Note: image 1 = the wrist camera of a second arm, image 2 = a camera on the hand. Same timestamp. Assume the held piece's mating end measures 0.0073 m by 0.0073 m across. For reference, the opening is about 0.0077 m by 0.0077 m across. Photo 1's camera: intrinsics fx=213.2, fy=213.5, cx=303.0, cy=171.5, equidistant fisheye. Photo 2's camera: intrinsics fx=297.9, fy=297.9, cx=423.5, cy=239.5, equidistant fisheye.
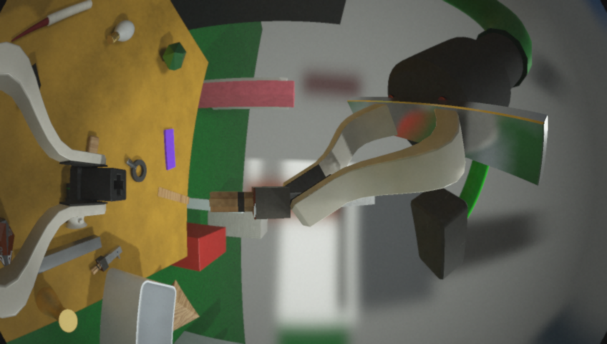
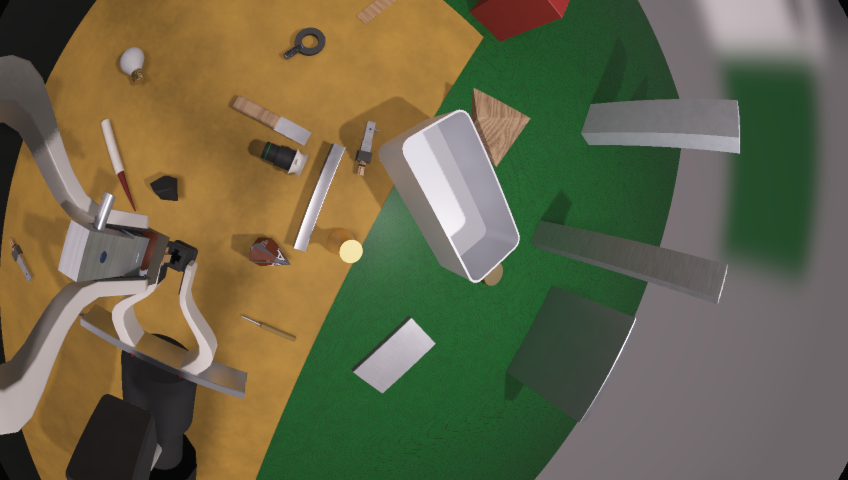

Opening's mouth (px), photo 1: [119, 184]
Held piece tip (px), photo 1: [210, 201]
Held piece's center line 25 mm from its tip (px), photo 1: [276, 200]
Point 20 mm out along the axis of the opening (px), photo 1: [162, 185]
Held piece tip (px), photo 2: [163, 255]
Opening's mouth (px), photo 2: [173, 256]
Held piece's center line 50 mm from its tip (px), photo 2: [105, 252]
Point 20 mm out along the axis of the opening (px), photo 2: [162, 255]
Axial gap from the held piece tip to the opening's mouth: 38.5 mm
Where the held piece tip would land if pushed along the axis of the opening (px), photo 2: [185, 255]
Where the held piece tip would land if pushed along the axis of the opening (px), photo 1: [122, 199]

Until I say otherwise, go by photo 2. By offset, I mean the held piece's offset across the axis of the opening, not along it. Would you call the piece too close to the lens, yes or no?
Yes

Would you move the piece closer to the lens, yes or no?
No

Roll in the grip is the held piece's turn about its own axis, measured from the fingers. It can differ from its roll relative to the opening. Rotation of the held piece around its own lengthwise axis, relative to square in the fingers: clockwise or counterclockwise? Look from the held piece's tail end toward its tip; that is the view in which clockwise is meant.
Clockwise

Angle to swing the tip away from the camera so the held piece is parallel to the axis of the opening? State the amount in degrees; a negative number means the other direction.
0
